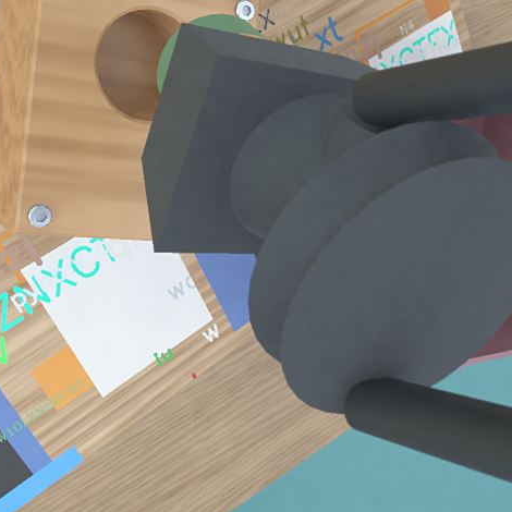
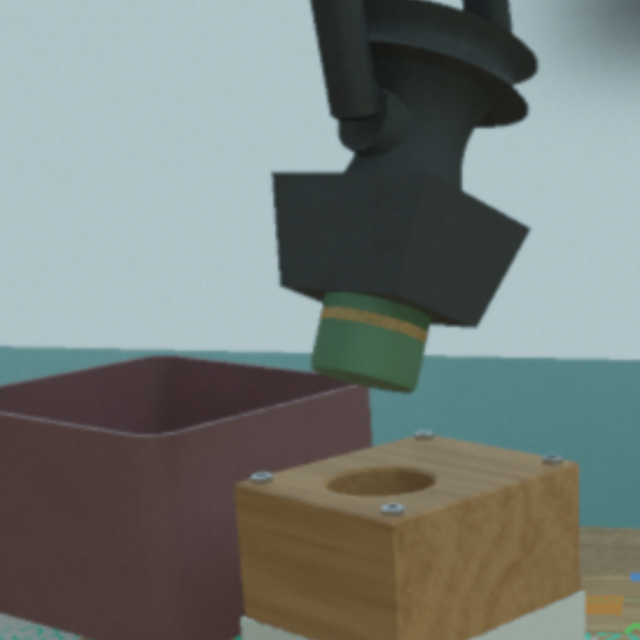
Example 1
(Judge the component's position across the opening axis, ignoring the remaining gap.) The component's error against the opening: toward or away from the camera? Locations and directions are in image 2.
Away
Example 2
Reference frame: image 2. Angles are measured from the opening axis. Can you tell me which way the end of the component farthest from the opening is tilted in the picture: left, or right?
Right
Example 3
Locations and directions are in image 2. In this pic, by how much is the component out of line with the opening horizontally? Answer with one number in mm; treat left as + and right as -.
+4 mm
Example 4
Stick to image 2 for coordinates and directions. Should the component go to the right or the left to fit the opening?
It should go to the right.
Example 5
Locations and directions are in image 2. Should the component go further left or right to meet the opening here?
right
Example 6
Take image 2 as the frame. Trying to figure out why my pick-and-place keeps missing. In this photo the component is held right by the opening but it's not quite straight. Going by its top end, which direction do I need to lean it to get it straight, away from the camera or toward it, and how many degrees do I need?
Toward the camera, 18°
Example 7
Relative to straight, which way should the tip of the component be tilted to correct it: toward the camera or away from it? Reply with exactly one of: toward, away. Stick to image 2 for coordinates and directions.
away
